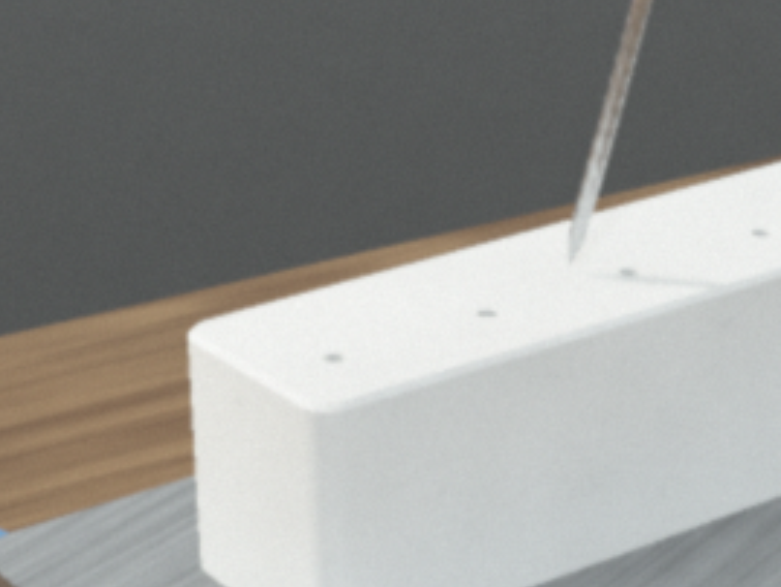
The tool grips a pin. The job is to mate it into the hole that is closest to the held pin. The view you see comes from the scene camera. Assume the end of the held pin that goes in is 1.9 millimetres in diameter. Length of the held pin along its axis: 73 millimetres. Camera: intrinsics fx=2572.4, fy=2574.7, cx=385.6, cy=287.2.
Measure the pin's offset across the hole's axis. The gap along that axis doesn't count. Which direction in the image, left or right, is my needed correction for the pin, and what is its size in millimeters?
Right, 6.5 mm
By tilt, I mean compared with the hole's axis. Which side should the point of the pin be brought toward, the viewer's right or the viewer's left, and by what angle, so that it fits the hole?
The viewer's right, 14°
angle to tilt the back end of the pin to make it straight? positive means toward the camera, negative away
-7°
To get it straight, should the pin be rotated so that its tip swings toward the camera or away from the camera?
Toward the camera
